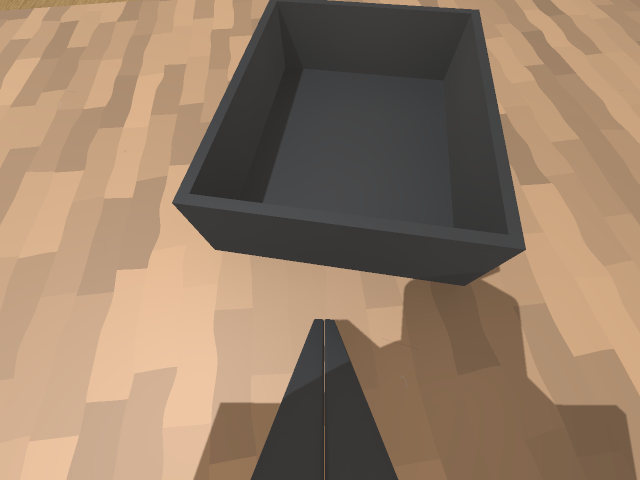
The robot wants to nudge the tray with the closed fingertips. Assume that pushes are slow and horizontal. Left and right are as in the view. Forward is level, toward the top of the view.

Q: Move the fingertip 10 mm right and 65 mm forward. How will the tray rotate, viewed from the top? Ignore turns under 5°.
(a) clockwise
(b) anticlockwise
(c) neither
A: c

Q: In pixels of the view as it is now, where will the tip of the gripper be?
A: [346, 179]
